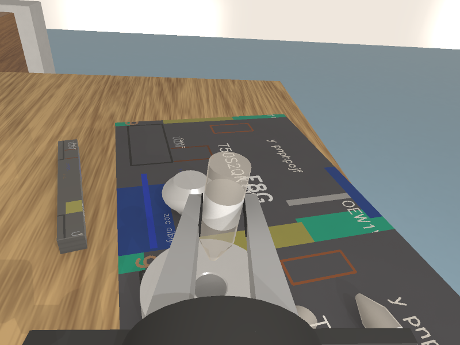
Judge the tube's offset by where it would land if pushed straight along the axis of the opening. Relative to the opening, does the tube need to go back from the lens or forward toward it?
Back from the lens, 7.5 mm.

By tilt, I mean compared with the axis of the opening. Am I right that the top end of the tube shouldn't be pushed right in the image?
Yes

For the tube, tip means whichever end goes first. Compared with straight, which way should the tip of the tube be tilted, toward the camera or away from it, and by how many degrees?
Toward the camera, 4°

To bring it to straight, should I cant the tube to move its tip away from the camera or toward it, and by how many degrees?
Tip toward the camera, 4°
